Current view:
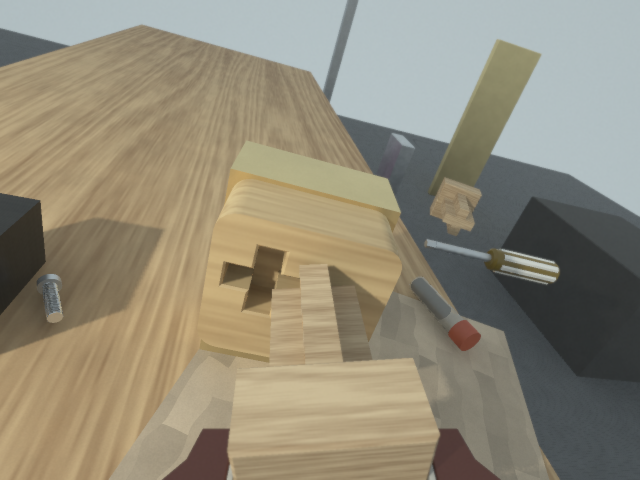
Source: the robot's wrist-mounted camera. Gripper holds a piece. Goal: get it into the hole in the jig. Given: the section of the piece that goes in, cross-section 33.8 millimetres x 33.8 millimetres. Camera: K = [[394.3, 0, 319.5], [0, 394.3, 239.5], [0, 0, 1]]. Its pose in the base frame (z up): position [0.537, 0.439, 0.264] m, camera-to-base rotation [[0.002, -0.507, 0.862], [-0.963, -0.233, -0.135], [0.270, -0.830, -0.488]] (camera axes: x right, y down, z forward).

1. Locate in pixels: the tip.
[313, 297]
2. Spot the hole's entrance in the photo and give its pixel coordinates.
[264, 283]
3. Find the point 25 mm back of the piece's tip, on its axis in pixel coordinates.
[318, 342]
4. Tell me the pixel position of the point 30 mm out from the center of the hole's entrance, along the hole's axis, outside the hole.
[253, 335]
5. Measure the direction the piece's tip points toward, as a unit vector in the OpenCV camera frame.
[-0.08, -0.53, 0.84]
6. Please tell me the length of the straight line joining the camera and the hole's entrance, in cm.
16.7 cm
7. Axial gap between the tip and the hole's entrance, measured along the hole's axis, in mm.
2.8 mm
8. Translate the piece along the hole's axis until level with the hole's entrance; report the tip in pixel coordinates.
[313, 293]
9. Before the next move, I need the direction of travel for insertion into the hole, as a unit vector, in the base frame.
[1.00, 0.00, 0.00]
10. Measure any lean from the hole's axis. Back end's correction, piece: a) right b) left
b
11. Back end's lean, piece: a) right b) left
a
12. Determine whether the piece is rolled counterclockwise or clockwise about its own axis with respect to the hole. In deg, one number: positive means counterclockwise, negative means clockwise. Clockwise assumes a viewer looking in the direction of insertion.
15.6
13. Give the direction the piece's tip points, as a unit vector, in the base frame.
[1.00, 0.09, 0.01]
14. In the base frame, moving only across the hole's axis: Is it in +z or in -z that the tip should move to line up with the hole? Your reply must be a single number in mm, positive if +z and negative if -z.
-0.7
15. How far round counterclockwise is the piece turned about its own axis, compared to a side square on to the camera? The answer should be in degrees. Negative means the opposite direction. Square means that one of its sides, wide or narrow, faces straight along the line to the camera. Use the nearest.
-4.0
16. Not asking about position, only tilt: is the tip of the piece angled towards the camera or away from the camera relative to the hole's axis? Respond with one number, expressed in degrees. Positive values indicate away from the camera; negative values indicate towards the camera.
-1.2
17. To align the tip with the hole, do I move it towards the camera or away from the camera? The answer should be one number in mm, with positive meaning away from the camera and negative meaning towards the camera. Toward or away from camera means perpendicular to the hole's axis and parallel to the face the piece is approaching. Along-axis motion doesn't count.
-2.3
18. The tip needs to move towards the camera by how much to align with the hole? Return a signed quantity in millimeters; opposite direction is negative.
2.3
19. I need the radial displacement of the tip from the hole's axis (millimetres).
21.2
